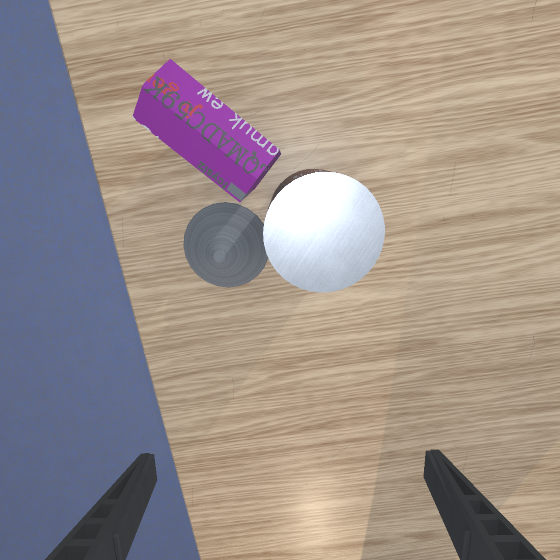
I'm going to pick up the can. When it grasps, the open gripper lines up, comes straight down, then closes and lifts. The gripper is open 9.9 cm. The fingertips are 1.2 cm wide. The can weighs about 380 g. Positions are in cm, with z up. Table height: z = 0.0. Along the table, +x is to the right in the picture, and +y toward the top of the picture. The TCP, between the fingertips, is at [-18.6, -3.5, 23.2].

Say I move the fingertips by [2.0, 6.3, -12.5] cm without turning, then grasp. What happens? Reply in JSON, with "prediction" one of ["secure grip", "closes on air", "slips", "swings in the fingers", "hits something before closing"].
{"prediction": "secure grip"}

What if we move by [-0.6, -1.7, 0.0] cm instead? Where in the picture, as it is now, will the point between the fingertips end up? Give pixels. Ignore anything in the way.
[272, 502]

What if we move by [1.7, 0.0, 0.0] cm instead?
[335, 465]

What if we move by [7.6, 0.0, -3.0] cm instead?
[461, 417]

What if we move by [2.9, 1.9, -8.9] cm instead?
[340, 326]

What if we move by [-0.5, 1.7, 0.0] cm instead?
[274, 425]

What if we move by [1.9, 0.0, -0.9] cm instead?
[338, 449]

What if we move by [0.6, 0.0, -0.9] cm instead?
[304, 448]

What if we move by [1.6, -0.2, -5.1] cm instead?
[321, 394]
